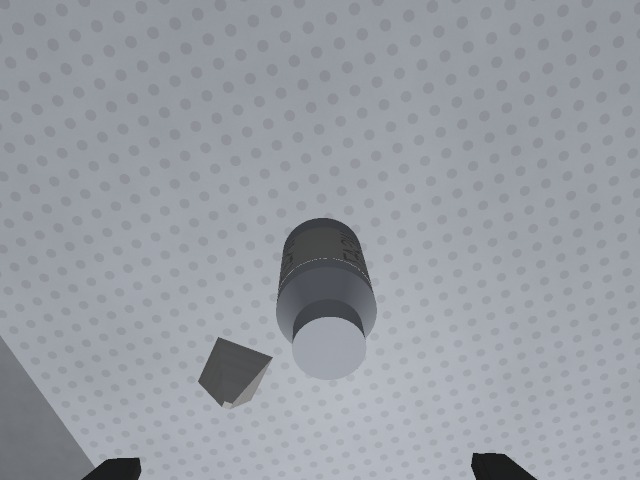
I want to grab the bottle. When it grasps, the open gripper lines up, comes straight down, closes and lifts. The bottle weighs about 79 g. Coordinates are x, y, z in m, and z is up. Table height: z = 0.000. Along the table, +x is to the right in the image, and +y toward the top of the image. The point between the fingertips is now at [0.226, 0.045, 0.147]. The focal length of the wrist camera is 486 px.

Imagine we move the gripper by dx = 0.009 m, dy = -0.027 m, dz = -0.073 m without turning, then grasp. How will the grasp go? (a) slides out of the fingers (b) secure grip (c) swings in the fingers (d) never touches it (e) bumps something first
d
